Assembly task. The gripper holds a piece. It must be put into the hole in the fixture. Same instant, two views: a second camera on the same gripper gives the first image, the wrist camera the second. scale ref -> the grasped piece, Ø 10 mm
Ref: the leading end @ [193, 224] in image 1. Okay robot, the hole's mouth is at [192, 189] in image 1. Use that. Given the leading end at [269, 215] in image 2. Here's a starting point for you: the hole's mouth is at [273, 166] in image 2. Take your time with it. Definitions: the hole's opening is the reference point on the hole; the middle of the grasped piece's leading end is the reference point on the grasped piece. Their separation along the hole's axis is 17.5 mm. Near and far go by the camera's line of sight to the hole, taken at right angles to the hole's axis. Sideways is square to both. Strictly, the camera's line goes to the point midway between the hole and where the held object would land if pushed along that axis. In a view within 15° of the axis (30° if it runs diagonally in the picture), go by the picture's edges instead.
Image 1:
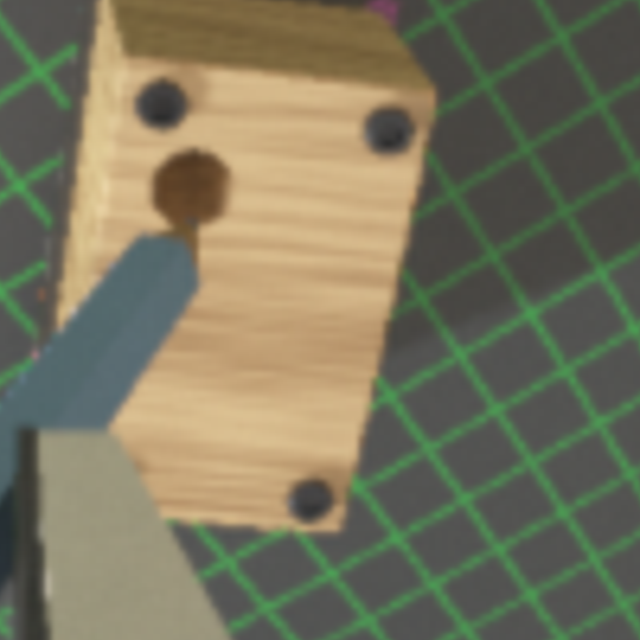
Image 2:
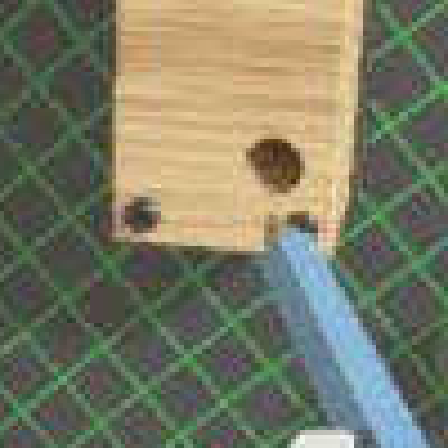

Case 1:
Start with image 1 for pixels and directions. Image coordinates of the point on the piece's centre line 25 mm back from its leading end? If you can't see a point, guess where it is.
[140, 297]
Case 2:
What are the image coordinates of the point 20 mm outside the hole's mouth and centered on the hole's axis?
[210, 254]
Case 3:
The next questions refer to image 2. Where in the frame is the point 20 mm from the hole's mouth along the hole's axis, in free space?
[254, 204]
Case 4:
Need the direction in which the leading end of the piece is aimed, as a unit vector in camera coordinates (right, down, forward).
[-0.32, -0.47, 0.82]
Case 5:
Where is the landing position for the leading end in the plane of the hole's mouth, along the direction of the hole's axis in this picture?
[284, 181]
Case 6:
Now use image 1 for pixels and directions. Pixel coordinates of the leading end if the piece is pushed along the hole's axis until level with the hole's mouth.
[178, 169]
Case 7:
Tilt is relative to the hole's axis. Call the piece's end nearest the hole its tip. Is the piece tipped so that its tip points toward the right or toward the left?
Its tip points toward the right.
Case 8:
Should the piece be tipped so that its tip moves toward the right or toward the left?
Its tip should move toward the left.
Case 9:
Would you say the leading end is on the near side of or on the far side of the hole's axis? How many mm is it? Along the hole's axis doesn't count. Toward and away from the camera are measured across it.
3.1 mm to the near side
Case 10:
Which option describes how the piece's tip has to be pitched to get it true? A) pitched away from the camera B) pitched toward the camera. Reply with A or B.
B
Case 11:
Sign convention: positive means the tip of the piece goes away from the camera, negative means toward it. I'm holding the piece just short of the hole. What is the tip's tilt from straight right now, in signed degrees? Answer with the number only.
10
